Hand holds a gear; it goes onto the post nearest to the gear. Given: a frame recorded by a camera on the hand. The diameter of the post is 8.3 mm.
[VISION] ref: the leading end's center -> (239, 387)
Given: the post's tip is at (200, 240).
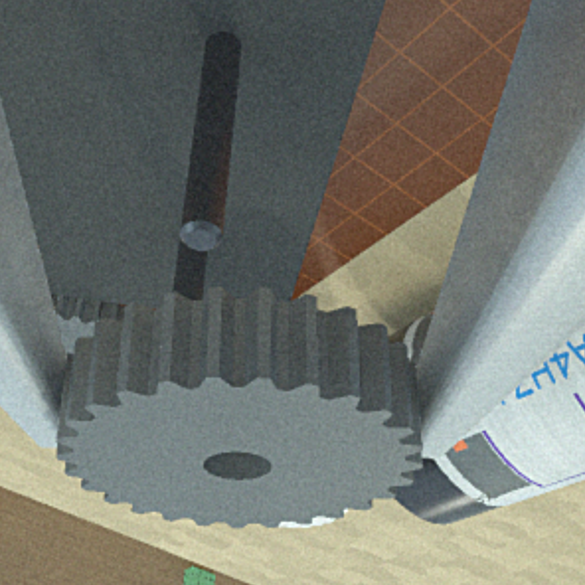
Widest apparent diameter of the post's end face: 31 px
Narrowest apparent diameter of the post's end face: 21 px
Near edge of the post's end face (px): (201, 229)
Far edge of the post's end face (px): (199, 250)
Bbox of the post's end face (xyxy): [185, 229, 215, 250]
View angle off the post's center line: 48 degrees
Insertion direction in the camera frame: [0.09, -0.85, 0.52]
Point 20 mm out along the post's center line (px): (190, 323)
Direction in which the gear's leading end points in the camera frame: [0.04, -0.89, 0.45]
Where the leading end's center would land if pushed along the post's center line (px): (255, 178)
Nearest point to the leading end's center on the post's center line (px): (177, 438)
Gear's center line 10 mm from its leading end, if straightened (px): (234, 445)
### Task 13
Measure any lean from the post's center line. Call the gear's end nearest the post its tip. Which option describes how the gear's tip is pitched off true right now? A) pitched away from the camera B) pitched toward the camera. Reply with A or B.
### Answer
B
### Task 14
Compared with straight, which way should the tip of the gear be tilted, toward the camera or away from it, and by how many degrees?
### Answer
Away from the camera, 4°
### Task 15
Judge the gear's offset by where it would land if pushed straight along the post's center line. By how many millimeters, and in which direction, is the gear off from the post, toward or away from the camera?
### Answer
17 mm toward the camera
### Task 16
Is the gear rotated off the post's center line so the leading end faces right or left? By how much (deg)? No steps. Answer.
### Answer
Left, 3 degrees
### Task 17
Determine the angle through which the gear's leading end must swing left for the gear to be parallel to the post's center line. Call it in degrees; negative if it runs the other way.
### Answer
-3
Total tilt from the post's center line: 5 degrees
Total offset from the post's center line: 19 mm
